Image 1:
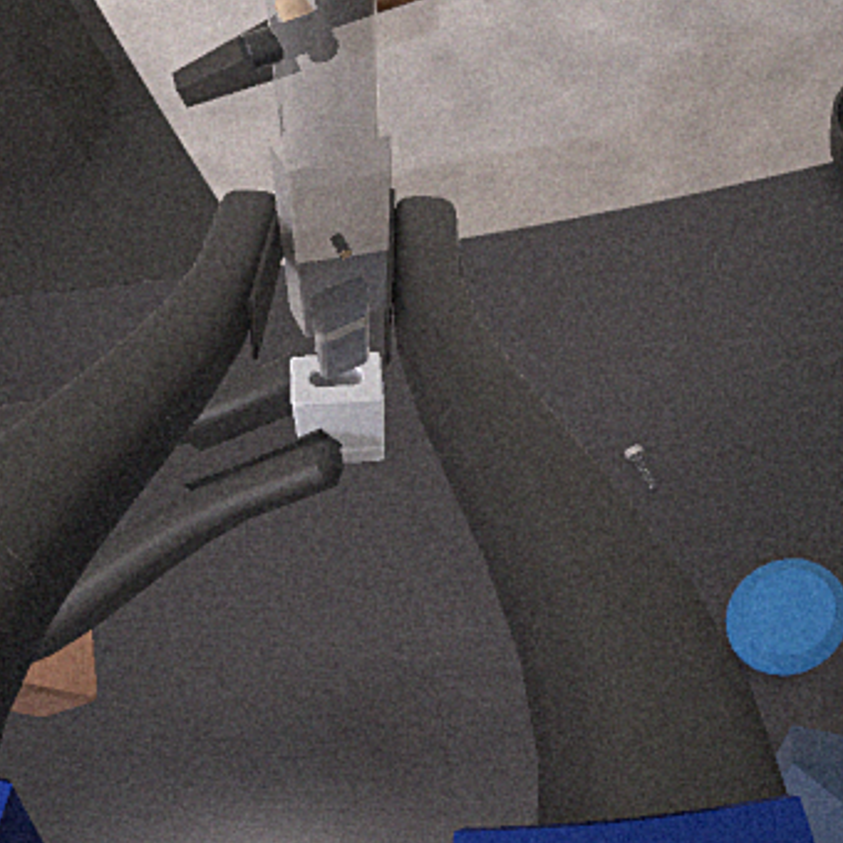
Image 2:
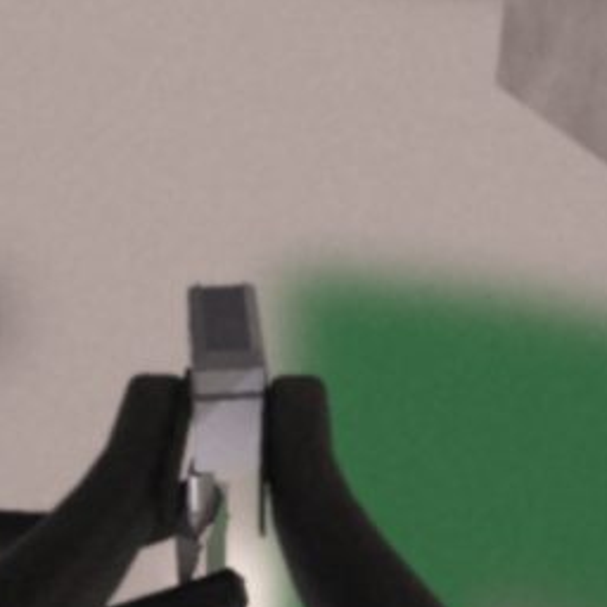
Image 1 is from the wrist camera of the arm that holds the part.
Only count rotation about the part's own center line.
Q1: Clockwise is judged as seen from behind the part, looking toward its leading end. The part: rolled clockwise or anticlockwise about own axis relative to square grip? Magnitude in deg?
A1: Anticlockwise, 30°
